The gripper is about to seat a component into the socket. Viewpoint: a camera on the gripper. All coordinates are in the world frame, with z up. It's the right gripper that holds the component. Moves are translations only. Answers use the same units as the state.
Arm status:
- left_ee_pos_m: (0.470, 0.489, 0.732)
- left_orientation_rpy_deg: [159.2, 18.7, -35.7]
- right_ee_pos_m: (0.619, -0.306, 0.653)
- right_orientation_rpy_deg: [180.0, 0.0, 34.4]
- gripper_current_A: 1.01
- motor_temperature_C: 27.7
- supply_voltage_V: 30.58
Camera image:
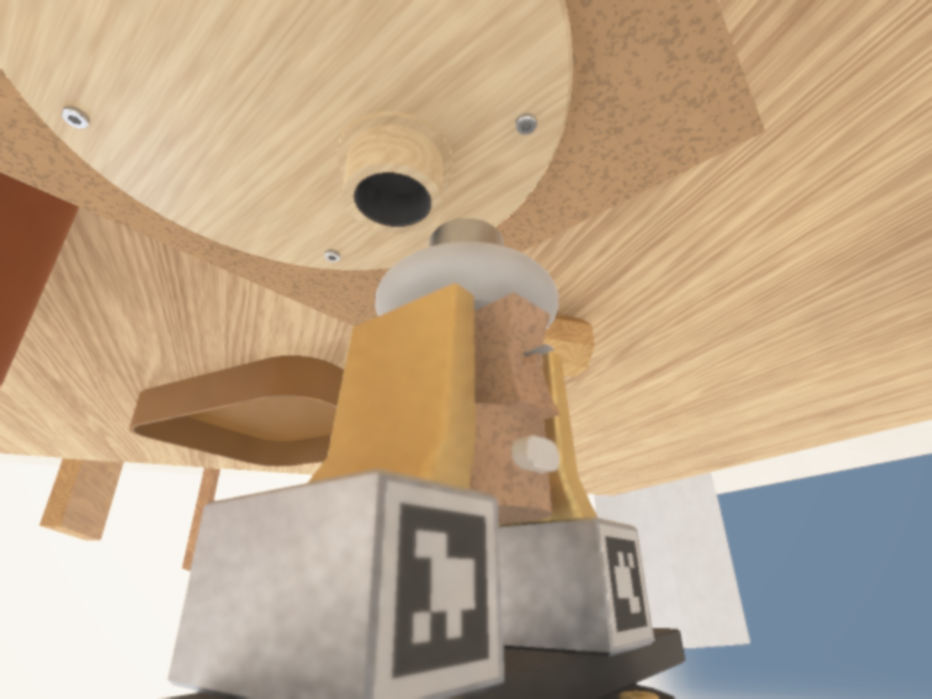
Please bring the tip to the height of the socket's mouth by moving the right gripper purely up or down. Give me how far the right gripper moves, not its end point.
(0.000, 0.000, -0.012)

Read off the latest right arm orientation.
[180.0, 0.0, 34.4]
